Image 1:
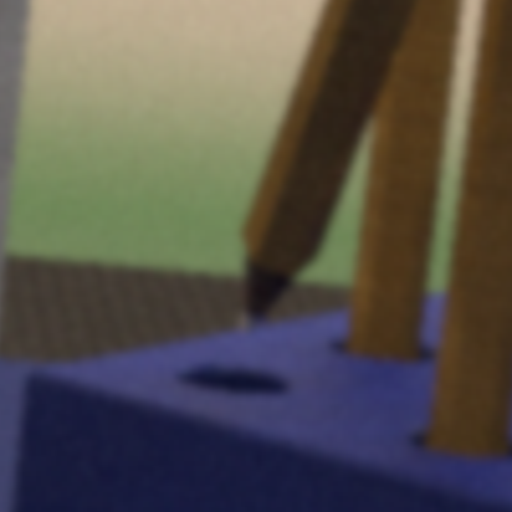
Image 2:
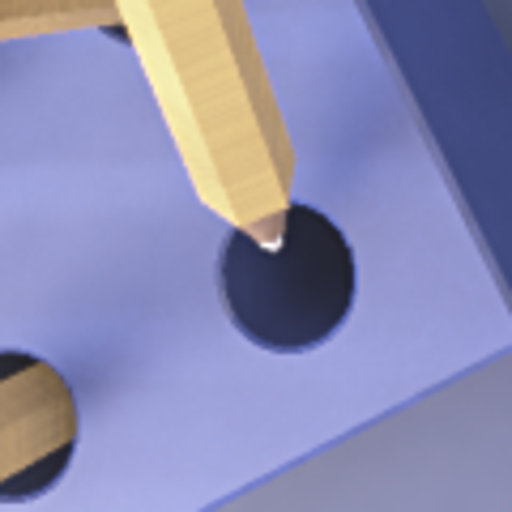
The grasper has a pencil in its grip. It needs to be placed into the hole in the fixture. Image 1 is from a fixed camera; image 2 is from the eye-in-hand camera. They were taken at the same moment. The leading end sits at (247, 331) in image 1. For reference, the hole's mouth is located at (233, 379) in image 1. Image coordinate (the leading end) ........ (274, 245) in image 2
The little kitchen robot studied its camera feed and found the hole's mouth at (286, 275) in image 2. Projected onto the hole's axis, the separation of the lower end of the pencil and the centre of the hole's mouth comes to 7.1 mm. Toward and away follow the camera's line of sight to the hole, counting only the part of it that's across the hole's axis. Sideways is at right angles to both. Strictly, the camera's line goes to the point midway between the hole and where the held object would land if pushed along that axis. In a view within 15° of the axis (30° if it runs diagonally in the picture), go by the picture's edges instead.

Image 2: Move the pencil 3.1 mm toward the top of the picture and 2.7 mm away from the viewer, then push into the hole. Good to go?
Not yet. That move goes the wrong way. Tilt the pencil's rear end 26 degrees toward the bottom of the picture and 21 degrees away from the viewer, pivoting on its leading end. Shift the pencil 3.1 mm toward the bottom of the picture and 2.7 mm away from the viewer. Then push it straight in.
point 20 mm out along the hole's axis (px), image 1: (251, 222)
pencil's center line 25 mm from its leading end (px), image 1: (301, 186)
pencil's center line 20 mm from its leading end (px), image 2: (239, 153)
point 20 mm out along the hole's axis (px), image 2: (222, 309)
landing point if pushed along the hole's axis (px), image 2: (295, 235)
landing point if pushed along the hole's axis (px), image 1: (240, 387)
